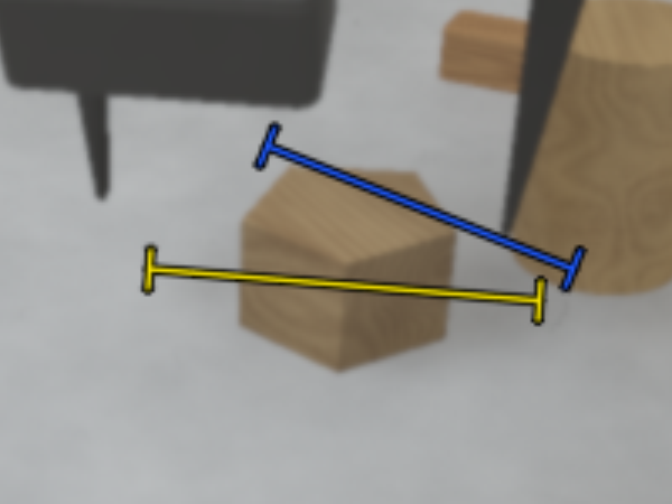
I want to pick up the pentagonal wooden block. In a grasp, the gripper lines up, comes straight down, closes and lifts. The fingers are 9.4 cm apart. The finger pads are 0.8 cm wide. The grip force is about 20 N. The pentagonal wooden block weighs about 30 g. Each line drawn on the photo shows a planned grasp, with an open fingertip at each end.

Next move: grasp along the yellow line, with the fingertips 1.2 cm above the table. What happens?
It's held firmly, and lifts cleanly.
